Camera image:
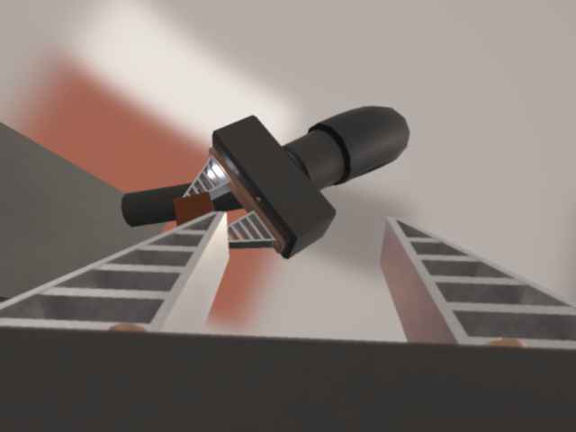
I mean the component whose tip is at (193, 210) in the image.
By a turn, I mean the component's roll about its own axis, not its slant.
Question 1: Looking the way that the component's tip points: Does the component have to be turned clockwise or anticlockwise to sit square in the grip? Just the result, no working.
Clockwise
